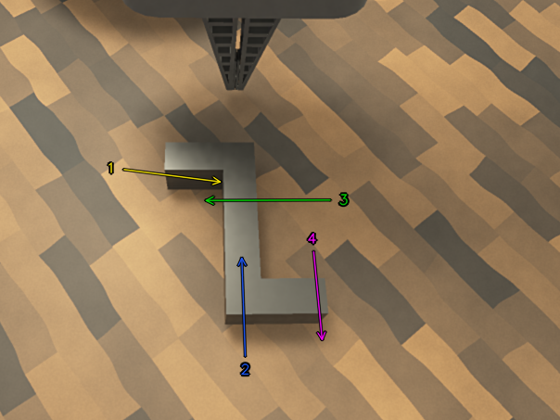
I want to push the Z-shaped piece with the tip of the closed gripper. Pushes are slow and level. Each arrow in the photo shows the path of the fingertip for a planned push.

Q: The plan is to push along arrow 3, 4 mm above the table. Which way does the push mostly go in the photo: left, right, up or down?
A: left

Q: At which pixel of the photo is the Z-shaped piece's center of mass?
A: (239, 230)

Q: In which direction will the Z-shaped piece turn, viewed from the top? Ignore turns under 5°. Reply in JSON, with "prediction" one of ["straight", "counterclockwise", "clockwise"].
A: {"prediction": "counterclockwise"}
